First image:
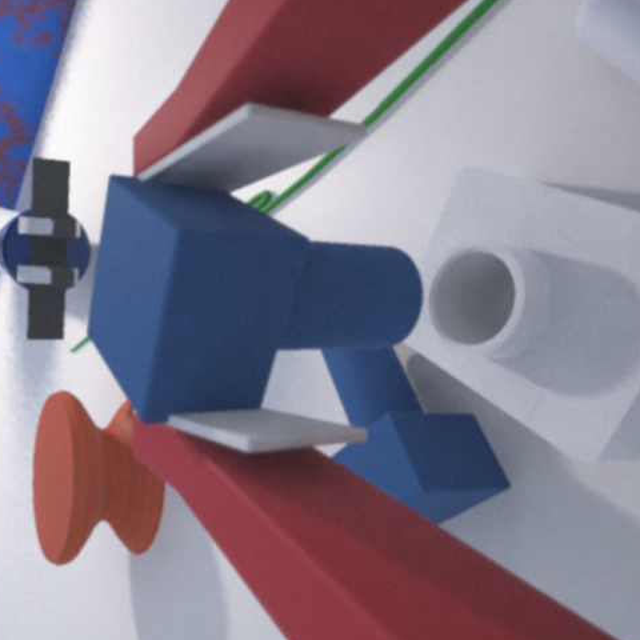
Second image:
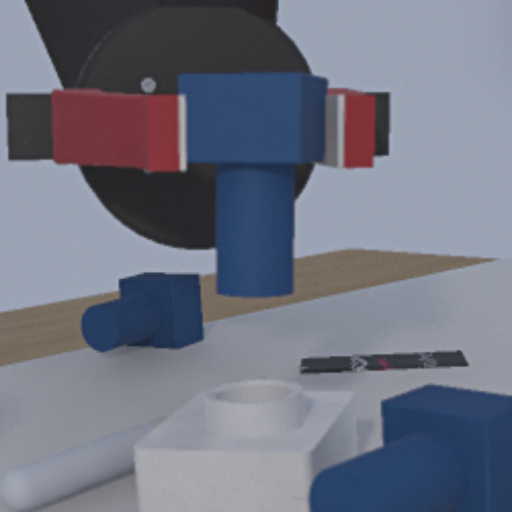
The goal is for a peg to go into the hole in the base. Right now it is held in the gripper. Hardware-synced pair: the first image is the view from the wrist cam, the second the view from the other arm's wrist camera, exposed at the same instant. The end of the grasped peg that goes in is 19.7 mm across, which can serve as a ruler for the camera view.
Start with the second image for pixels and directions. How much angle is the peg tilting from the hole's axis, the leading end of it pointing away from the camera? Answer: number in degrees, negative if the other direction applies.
-1

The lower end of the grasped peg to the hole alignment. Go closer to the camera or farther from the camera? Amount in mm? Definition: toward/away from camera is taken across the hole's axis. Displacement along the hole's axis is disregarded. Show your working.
The second image: leading end at (254, 292), hole at (253, 390)
The first image: leading end at (382, 297), hole at (469, 298)
Let g be the gap along the axis, d the offset away from the second image's camera, and s the offset to the right in the second image
s ≈ 1.9 mm
In the second image it looks 24.7 mm out along the axis: 0.97 g + 0.24 d = 24.7
In the first image it looks 15.0 mm out along the axis: 0.64 g - 0.77 d + 0.01 s = 15.0
Solving: g = 25.1 mm, d = 1.4 mm
Answer: closer, 1.4 mm

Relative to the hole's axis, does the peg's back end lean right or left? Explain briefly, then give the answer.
Leading end at (254, 292)
50 mm back along its center line: (255, 90)
If it were straight, that would be at (241, 90)
The difference has a component of 14.2 px right
At about 4.09 px/mm, that's 14.2 / 4.09 = 3.5 mm
Its back end leans asin(3.5 / 50) = 4° that way, so its leading end points left
Answer: right
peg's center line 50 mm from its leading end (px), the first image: (143, 291)
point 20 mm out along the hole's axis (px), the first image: (398, 289)
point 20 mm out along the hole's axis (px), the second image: (248, 313)
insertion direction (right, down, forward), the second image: [0.07, 0.98, 0.18]
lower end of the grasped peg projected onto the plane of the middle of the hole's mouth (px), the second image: (260, 389)
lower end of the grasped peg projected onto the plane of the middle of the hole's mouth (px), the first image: (473, 307)

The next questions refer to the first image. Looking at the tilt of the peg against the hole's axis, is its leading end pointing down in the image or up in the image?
up

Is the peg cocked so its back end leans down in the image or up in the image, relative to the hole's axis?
down
